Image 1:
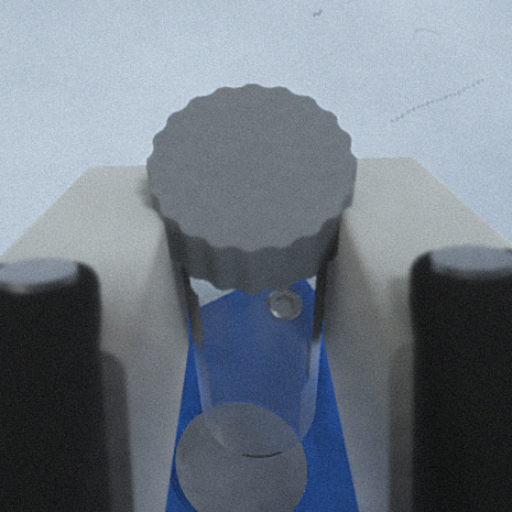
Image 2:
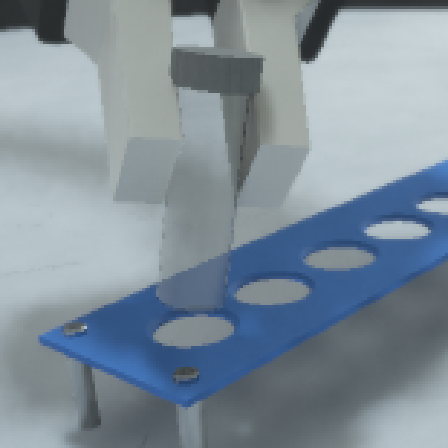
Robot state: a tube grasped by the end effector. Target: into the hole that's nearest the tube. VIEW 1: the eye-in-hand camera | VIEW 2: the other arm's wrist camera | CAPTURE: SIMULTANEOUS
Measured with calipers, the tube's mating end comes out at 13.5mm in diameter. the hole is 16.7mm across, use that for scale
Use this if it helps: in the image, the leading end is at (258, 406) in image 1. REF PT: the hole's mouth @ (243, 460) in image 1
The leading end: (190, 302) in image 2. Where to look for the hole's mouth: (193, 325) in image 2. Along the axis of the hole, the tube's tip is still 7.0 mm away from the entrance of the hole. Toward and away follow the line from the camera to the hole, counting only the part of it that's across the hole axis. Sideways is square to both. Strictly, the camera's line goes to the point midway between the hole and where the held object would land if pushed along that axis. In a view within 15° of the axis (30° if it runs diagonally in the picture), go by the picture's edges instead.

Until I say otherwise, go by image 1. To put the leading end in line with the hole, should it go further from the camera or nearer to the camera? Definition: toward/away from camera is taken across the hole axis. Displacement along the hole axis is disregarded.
nearer
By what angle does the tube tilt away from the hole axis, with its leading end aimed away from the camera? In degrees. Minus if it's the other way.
5
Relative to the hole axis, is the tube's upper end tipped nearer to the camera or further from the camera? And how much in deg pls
nearer, 5°
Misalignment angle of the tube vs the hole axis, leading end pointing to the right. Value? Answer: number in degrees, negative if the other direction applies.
10
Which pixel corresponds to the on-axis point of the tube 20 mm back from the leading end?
(256, 328)
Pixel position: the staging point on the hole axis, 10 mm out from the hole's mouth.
(257, 428)
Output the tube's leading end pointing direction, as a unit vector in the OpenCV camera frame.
[0.03, 0.58, 0.81]
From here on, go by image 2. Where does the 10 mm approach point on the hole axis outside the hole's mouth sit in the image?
(188, 279)
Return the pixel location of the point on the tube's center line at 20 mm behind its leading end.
(200, 201)
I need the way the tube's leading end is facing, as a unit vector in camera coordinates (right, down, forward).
[-0.14, 0.92, 0.35]
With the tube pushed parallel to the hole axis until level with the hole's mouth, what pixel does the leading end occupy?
(193, 334)
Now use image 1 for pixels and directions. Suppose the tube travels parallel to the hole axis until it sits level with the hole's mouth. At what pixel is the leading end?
(249, 429)
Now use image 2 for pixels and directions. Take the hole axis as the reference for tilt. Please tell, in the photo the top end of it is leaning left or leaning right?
right
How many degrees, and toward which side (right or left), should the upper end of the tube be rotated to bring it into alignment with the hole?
11° to the left
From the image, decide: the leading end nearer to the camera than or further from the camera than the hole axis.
nearer
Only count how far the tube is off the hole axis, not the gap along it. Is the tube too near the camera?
Yes
